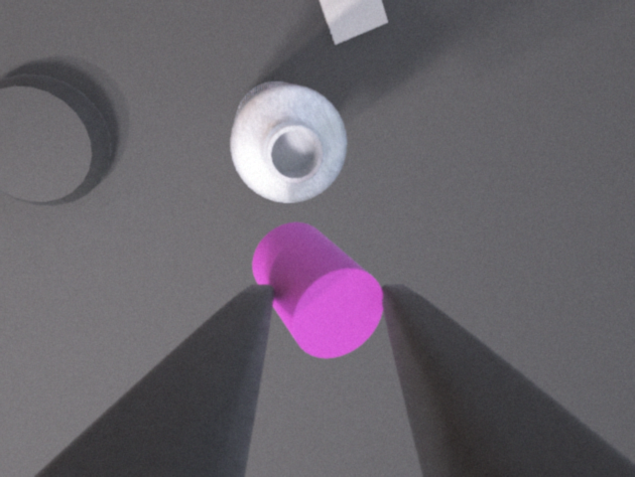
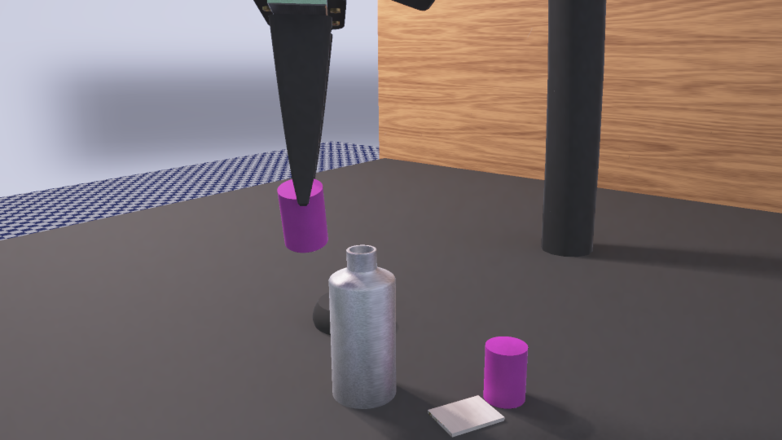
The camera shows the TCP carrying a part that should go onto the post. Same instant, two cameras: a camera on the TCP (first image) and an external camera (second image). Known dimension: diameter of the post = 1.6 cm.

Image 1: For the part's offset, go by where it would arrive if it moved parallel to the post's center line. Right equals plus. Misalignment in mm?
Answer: -10.6 mm

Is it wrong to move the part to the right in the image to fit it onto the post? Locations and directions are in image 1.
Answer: No

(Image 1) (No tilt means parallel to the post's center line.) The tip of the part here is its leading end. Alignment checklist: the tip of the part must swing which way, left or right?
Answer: right

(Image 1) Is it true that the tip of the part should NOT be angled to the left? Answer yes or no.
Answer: yes

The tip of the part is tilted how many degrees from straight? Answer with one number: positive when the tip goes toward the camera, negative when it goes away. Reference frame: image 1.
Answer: +8°

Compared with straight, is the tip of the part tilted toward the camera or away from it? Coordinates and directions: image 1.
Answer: The tip is tilted 8° toward the camera.

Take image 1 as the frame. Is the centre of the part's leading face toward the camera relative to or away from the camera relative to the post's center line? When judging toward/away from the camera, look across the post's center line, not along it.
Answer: away
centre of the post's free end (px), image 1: (295, 154)
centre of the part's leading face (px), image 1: (291, 259)
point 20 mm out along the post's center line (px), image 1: (303, 168)
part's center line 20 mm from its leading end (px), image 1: (319, 291)
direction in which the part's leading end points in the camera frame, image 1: [-0.39, -0.35, 0.85]
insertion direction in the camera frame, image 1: [-0.14, -0.32, 0.94]
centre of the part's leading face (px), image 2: (306, 241)
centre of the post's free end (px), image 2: (361, 249)
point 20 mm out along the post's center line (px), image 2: (360, 212)
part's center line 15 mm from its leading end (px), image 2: (303, 216)
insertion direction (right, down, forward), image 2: [0.01, 0.96, 0.27]
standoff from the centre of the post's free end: 4.9 mm
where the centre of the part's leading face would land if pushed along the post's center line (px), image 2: (307, 250)
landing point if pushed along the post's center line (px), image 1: (289, 253)

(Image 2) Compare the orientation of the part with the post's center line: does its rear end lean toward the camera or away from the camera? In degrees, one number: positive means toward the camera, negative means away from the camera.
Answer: 15

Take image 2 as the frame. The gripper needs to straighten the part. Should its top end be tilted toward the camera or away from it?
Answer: away
